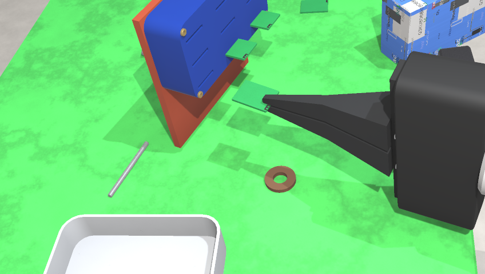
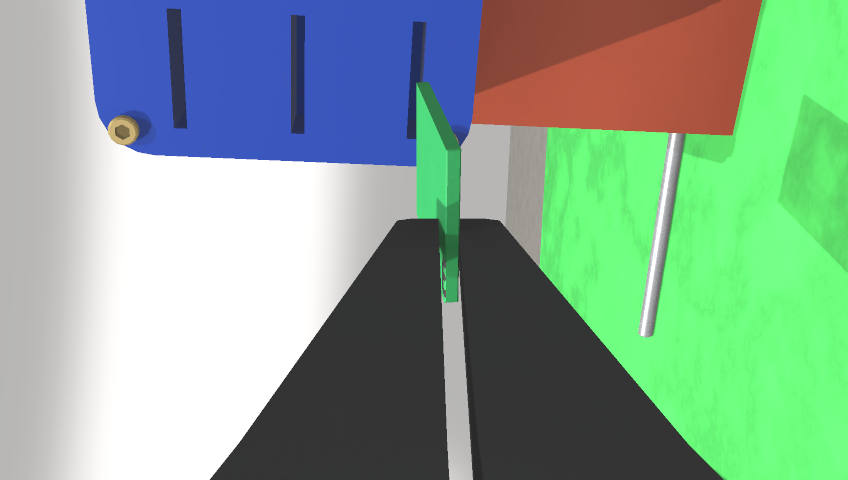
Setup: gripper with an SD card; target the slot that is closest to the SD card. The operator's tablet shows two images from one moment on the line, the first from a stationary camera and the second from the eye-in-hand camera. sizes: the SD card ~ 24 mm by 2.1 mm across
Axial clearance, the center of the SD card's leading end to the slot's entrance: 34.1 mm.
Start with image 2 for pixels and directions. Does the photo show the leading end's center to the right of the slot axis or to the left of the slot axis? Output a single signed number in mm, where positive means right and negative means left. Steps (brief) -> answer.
Leading end at (422, 149), slot at (416, 82)
Gap along the axis ≈ 34.1 mm
Pushed straight in, it lands at (416, 91)
Its miss has a component of 1.2 px left
Scale that way ≈ 4.87 px/mm
Offset = 1.2 / 4.87 = 0.2 mm
Final answer: -0.2
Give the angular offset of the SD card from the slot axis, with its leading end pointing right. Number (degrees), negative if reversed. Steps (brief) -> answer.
Leading end at (422, 149)
30 mm back along its center line: (450, 223)
If it were straight, that would be at (430, 223)
The difference has a component of 20.0 px right
At about 6.99 px/mm, that's 20.0 / 6.99 = 2.9 mm
Its rear end leans asin(2.9 / 30) = 6° that way, so its leading end points left
Final answer: -6
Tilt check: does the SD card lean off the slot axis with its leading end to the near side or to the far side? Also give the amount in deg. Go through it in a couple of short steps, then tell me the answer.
Leading end at (422, 149)
30 mm back along its center line: (450, 223)
If it were straight, that would be at (430, 223)
The difference has a component of 3.1 px to the far side
At about 6.33 px/mm, that's 3.1 / 6.33 = 0.5 mm
Its rear end leans asin(0.5 / 30) = 1° that way, so its leading end points to the near side
Final answer: near side, 1 degree
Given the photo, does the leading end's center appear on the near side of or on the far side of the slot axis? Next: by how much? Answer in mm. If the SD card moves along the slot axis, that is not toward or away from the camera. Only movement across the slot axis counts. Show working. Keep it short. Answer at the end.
Image 2: leading end at (422, 149), slot at (416, 82)
Image 1: leading end at (238, 89), slot at (205, 79)
Let g be the gap along the axis, d the offset away from image 2's camera, and s the offset to the right in image 2
s ≈ -0.2 mm
In image 2 it looks 11.5 mm out along the axis: 0.28 g + 0.96 d = 11.5
In image 1 it looks 28.7 mm out along the axis: 0.86 g - 0.28 d + 0.42 s = 28.7
Solving: g = 34.1 mm, d = 2.0 mm
Final answer: far side, 2.0 mm
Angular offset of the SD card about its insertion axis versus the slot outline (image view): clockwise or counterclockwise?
counterclockwise
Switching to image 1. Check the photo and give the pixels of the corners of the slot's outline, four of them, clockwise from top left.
(212, 69), (213, 71), (198, 89), (198, 87)
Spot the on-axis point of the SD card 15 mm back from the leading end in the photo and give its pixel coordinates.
(254, 95)
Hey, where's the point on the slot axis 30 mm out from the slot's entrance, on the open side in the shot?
(235, 87)
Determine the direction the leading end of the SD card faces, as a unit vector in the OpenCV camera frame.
[-0.87, -0.33, 0.36]
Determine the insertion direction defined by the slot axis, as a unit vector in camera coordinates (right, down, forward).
[-0.86, -0.27, 0.43]
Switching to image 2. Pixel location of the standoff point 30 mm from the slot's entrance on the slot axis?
(421, 130)
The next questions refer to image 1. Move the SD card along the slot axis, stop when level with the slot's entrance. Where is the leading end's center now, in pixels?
(204, 80)
